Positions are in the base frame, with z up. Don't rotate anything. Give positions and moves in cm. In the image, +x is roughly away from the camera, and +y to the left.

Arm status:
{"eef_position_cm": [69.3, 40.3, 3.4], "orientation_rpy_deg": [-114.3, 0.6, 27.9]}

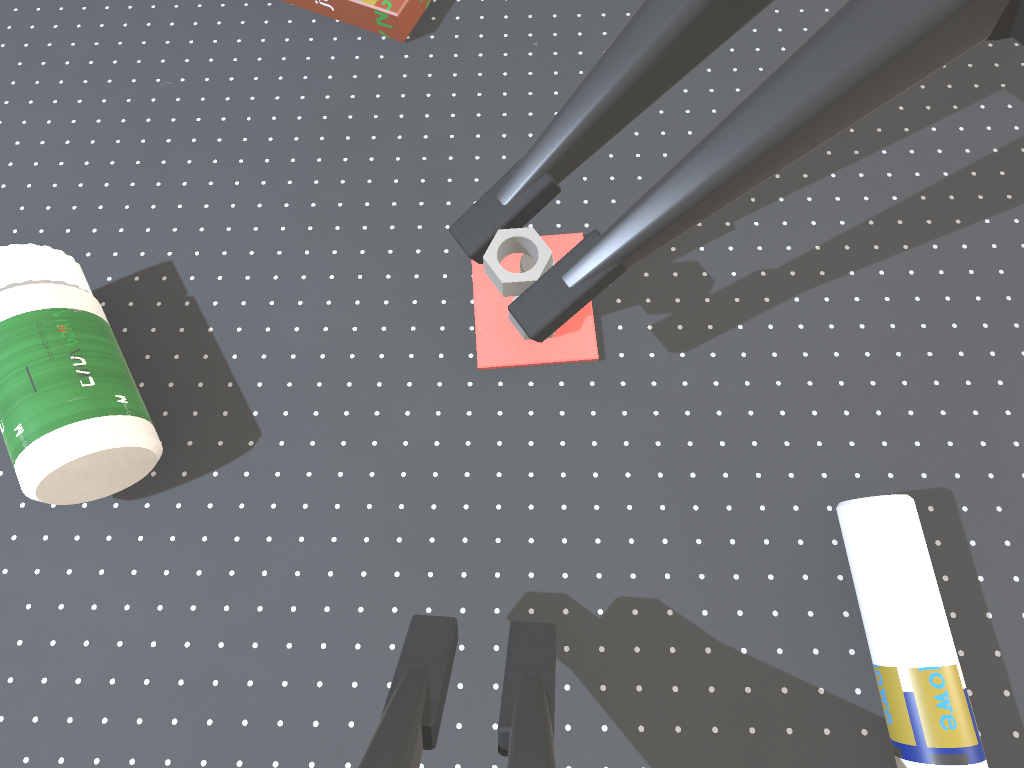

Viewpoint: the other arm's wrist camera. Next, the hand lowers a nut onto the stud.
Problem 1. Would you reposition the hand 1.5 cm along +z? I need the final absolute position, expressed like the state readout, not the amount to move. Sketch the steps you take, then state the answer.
Now at [69.3, 40.3, 3.4]
Move by [0.0, 0.0, 1.5]
x: 69.3 + 0.0 = 69.3
y: 40.3 + 0.0 = 40.3
z: 3.4 + 1.5 = 4.9
Answer: [69.3, 40.3, 4.9]
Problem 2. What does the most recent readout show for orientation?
[-114.3, 0.6, 27.9]
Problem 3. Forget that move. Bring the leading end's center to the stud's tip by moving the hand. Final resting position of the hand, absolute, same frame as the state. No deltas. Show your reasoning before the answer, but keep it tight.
Now at [69.3, 40.3, 3.4]
Move by [0.3, -0.5, -0.2]
x: 69.3 + 0.3 = 69.6
y: 40.3 - 0.5 = 39.8
z: 3.4 - 0.2 = 3.2
Answer: [69.6, 39.8, 3.2]
